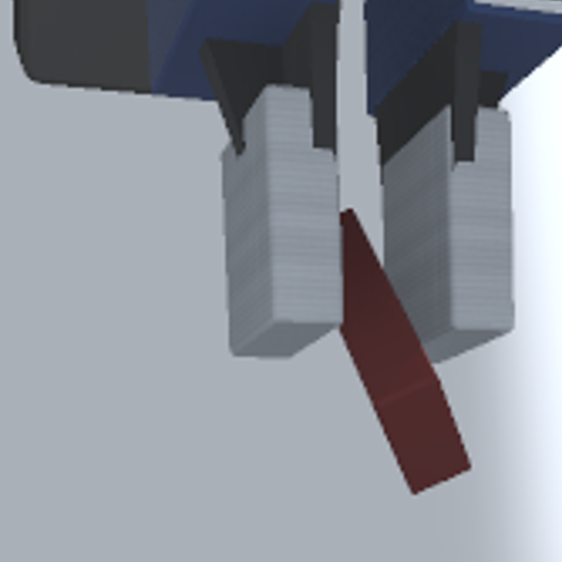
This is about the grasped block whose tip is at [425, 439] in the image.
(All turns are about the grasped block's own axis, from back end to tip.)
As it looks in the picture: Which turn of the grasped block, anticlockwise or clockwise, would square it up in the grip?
clockwise
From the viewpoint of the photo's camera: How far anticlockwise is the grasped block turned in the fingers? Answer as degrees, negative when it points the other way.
31
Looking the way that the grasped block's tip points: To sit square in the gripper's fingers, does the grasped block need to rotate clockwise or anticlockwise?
anticlockwise
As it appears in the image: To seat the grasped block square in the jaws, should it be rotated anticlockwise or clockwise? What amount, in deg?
clockwise, 31 degrees
